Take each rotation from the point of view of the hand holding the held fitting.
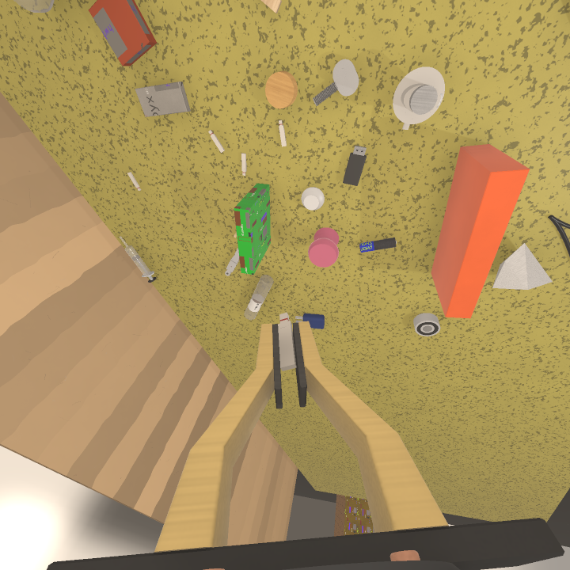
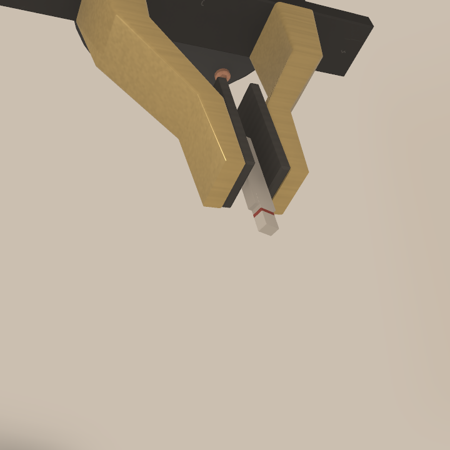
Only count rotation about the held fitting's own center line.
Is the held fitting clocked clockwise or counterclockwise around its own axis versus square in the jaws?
Counterclockwise
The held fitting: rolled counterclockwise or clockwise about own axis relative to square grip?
Counterclockwise
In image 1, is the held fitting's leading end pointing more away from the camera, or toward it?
Away
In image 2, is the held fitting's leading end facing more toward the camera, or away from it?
Toward
